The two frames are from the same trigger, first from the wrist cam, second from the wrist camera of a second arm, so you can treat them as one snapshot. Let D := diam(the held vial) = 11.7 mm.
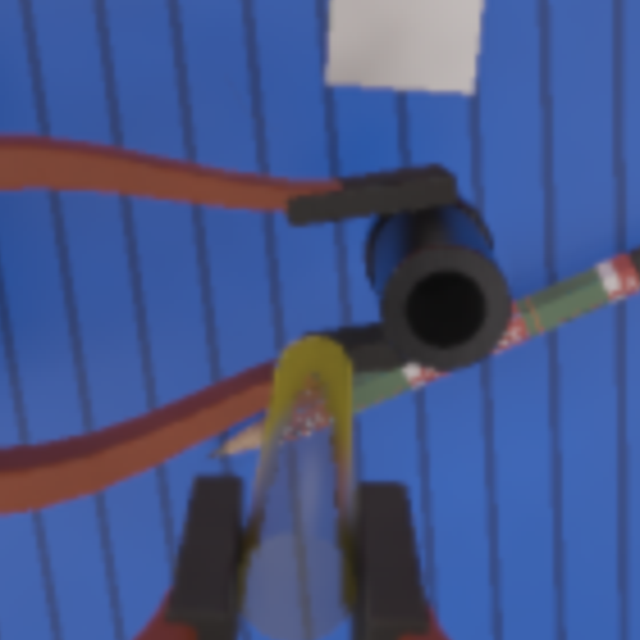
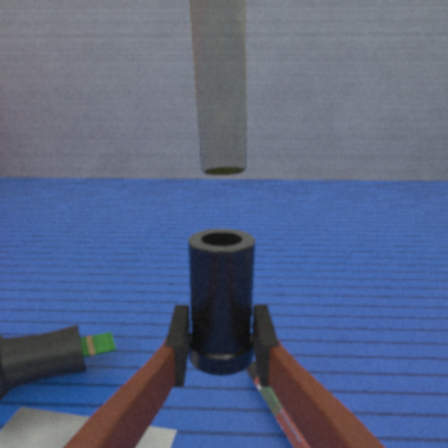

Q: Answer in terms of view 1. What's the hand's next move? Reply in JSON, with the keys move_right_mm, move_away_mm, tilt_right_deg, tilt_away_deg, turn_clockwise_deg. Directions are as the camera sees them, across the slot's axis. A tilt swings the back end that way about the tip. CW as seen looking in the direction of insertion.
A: {"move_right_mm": 22.3, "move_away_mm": 0.3, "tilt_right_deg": 0, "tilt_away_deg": 3, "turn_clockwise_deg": 0}
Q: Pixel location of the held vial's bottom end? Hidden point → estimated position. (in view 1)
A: (314,371)
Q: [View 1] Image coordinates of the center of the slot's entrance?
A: (445,309)
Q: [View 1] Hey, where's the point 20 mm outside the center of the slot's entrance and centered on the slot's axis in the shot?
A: (456,342)
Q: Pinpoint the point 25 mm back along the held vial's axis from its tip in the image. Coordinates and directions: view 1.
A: (310,417)
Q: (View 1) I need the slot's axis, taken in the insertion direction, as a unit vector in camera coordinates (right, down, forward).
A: [0.01, -0.35, 0.94]
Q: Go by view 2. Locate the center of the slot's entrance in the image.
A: (221,238)
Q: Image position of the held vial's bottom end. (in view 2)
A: (224,170)
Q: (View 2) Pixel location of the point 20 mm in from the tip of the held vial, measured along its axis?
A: (220,79)
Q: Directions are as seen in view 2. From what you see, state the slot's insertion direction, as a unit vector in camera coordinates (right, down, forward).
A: [0.00, 0.87, 0.49]
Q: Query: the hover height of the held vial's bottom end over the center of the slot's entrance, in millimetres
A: 25.9
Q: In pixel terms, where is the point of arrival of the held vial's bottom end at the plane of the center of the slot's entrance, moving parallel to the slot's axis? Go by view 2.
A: (223,266)
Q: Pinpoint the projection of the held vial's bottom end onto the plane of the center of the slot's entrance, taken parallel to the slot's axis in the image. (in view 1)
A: (315,326)
